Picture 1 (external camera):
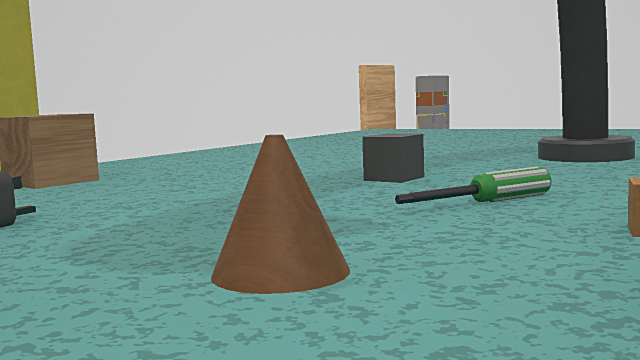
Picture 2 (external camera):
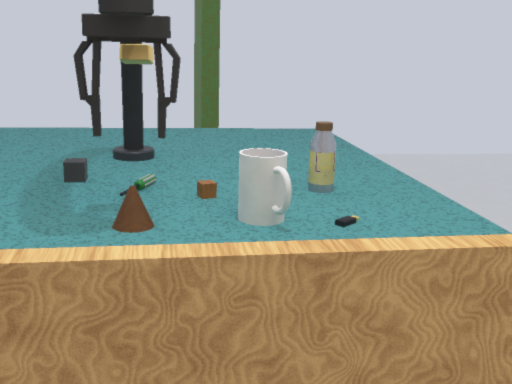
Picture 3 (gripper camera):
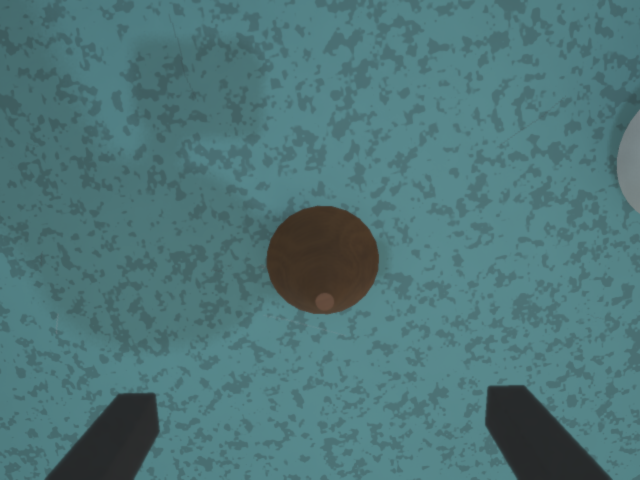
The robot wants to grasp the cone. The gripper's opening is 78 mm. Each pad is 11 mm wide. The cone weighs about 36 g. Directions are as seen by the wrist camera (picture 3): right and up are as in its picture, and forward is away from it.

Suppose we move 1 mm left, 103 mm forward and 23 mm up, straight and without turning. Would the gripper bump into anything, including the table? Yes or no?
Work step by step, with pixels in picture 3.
Path of the gripper's tip: (322, 409) to (319, 276)
Height above the table: 128 mm to 22 mm
Nothing is in the way.
Answer: No

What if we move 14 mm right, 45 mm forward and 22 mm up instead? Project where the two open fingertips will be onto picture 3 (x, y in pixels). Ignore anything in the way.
(247, 297) and (476, 292)

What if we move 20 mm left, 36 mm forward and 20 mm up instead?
(137, 306) and (382, 301)

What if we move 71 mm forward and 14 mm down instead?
(223, 378) and (418, 374)

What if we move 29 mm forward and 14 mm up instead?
(192, 331) and (450, 326)

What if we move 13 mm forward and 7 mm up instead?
(175, 366) and (467, 360)
